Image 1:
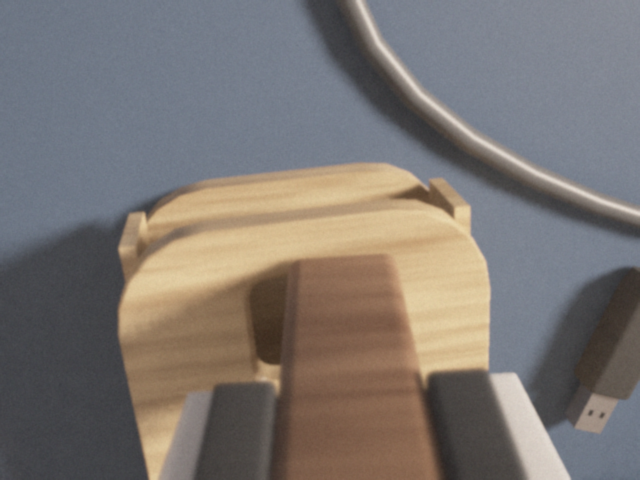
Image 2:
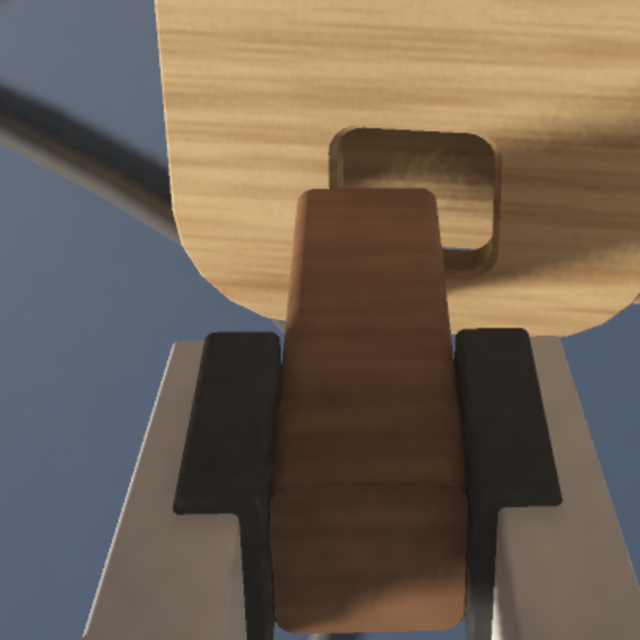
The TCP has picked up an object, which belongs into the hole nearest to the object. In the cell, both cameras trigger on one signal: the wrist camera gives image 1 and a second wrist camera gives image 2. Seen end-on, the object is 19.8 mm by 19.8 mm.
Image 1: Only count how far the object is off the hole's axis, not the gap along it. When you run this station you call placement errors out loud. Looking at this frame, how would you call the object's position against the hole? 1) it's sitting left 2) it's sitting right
2
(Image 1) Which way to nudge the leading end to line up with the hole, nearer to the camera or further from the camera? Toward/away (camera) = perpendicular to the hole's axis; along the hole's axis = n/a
further
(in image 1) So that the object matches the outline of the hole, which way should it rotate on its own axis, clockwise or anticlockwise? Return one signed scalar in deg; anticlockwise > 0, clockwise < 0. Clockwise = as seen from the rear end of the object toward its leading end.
0
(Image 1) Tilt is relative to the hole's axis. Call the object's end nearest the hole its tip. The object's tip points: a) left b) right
b
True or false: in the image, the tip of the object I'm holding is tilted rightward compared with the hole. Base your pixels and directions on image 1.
True
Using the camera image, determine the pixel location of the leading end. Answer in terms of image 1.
(345, 303)
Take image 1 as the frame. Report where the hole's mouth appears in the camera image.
(311, 329)
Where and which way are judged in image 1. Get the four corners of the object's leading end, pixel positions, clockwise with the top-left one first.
(287, 259), (396, 252), (399, 345), (297, 351)
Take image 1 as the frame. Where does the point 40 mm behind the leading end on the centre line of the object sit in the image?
(354, 446)
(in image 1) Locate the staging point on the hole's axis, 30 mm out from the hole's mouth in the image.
(336, 424)
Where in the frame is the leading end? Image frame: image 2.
(367, 248)
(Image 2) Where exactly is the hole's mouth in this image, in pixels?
(414, 204)
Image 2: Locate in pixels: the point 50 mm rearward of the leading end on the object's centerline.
(369, 483)
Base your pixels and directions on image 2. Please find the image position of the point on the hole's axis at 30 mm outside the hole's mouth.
(389, 323)
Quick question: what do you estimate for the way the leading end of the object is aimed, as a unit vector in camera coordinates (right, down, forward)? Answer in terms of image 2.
[-0.05, -0.44, 0.90]
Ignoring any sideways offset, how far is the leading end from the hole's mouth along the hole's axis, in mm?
2.9 mm
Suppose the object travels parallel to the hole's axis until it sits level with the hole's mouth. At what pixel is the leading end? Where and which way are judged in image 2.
(370, 238)
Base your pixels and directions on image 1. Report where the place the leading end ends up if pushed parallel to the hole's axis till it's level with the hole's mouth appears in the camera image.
(342, 296)
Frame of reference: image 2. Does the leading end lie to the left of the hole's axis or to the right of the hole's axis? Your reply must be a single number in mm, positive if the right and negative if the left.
-5.1
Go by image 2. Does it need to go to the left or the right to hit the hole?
right
